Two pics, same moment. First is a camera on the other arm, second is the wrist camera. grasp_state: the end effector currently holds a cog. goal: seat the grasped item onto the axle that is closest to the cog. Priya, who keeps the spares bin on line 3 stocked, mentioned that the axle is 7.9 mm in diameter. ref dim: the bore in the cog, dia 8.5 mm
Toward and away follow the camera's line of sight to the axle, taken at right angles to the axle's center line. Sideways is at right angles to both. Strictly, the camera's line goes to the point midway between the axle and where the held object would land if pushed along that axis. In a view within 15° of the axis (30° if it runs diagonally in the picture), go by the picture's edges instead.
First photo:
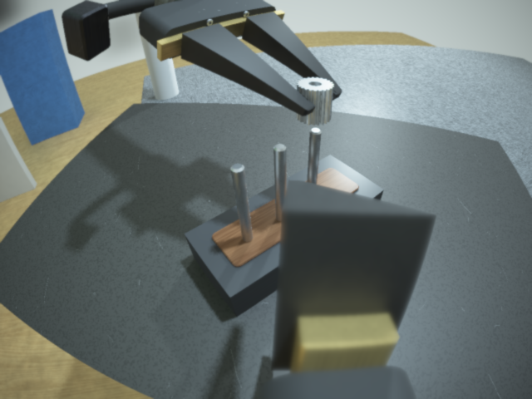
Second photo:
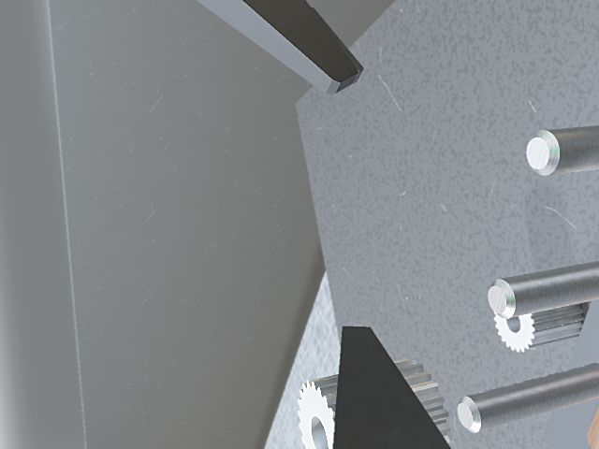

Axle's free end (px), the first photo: (315, 130)
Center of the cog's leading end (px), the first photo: (313, 117)
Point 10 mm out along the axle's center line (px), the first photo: (316, 117)
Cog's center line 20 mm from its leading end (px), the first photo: (315, 88)
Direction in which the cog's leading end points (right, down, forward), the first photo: [0.05, 0.72, 0.70]
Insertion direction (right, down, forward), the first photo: [0.05, 0.72, 0.70]
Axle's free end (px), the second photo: (465, 415)
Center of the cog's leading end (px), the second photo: (419, 411)
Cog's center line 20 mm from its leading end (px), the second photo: (335, 433)
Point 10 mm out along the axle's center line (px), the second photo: (426, 426)
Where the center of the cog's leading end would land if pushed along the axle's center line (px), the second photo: (465, 399)
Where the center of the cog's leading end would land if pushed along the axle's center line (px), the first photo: (312, 132)
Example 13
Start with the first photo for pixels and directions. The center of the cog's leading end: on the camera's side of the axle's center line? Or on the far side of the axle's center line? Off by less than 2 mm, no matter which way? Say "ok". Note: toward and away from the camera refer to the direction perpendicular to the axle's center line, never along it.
Camera's side
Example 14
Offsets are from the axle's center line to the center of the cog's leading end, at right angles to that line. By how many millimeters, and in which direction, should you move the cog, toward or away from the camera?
3.5 mm away from the camera
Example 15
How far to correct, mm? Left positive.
-1.7 mm
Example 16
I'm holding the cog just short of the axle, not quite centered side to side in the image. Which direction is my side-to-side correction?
Rightward.
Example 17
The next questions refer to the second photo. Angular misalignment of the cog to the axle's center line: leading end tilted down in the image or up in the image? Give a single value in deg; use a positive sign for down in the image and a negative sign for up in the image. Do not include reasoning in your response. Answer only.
0
